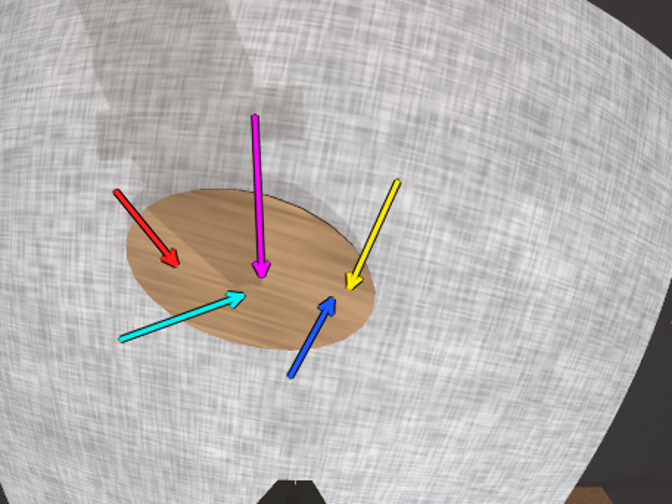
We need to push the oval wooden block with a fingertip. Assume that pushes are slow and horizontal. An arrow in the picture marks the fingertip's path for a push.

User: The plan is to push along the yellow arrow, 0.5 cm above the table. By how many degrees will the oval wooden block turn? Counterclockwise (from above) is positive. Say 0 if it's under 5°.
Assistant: -20
